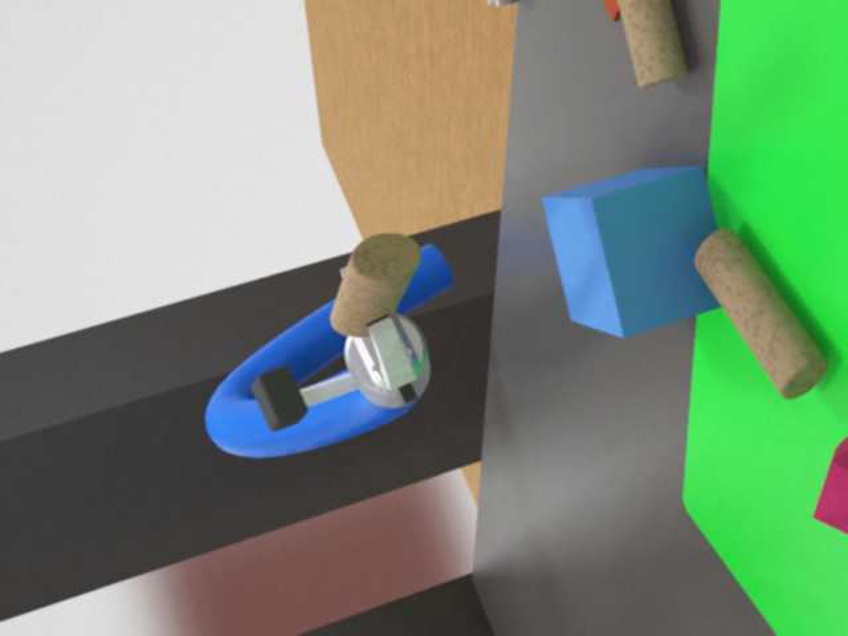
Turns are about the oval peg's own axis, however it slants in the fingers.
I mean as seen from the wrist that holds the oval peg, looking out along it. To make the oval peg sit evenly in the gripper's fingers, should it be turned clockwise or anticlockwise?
clockwise
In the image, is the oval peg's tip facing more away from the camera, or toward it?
toward
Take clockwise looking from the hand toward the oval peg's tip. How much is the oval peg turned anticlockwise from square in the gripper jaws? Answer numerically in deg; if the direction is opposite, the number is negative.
10
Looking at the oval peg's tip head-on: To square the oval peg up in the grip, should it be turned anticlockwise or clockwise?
anticlockwise
